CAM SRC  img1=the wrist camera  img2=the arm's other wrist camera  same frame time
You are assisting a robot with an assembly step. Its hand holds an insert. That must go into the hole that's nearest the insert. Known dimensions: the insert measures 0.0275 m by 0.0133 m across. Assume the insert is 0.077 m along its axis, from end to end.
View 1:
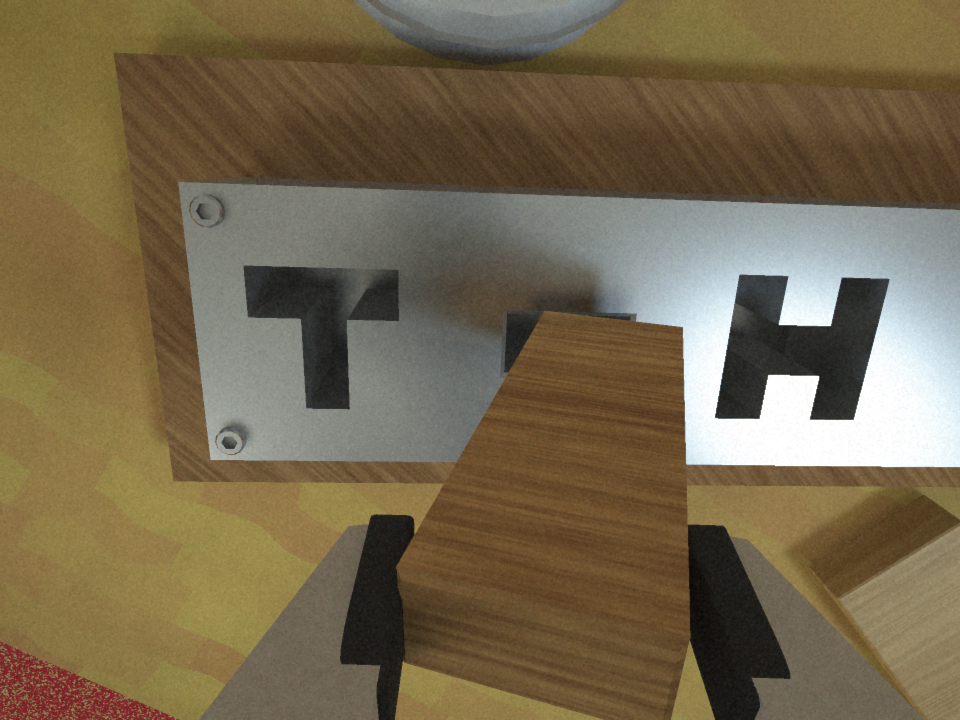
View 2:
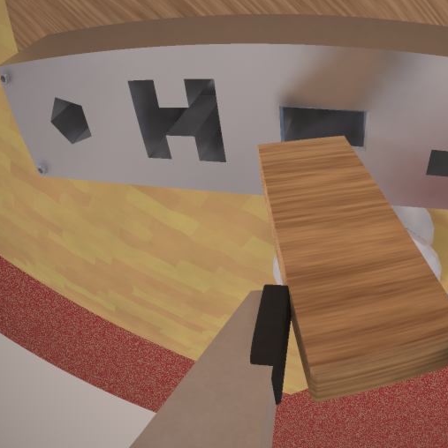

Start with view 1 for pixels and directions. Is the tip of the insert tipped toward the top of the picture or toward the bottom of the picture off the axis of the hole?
Up
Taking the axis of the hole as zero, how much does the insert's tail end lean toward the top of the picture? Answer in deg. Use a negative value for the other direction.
-6
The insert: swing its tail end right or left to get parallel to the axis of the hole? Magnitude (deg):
Right, 19°
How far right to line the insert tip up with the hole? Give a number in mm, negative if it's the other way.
-6.0
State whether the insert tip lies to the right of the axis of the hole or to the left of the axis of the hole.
Right
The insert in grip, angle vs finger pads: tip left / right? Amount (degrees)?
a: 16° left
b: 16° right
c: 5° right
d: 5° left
b
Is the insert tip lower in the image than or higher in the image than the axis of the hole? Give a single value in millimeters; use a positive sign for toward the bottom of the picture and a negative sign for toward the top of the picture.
-3.5
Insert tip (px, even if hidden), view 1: [608, 347]
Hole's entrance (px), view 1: [567, 346]
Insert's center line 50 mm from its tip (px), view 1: [571, 489]
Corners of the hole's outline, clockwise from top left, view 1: [507, 314], [632, 317], [625, 376], [504, 373]
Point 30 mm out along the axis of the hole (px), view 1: [598, 394]
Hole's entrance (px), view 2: [323, 128]
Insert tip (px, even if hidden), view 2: [301, 157]
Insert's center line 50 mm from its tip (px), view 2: [346, 266]
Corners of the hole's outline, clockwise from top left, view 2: [282, 108], [366, 113], [363, 148], [283, 143]
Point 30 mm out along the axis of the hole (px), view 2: [313, 184]
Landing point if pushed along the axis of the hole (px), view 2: [306, 136]
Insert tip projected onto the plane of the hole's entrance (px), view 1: [594, 331]
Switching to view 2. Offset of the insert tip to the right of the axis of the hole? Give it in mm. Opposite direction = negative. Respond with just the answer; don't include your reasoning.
-5.2
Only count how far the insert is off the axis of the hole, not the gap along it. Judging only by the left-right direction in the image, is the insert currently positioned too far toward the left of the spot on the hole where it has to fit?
Yes
